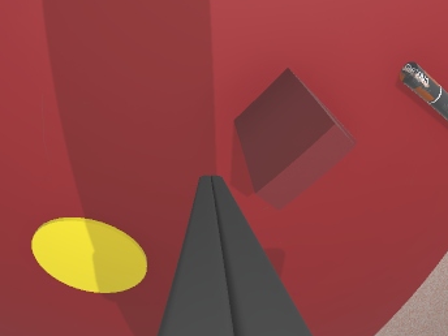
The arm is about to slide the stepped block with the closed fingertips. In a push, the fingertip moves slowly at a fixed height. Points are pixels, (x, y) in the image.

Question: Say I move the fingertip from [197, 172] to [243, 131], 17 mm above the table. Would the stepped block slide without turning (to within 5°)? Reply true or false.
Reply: false
